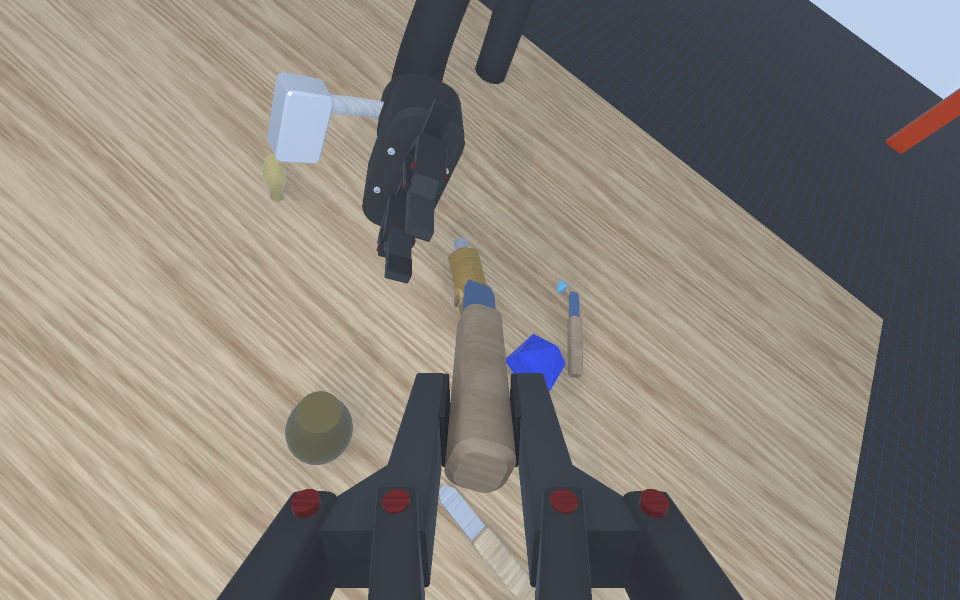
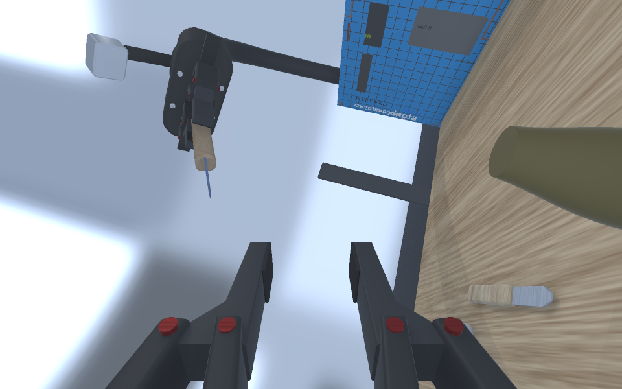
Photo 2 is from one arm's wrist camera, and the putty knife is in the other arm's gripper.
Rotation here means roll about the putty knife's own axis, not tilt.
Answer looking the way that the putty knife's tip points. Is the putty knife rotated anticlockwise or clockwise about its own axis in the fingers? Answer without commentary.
clockwise
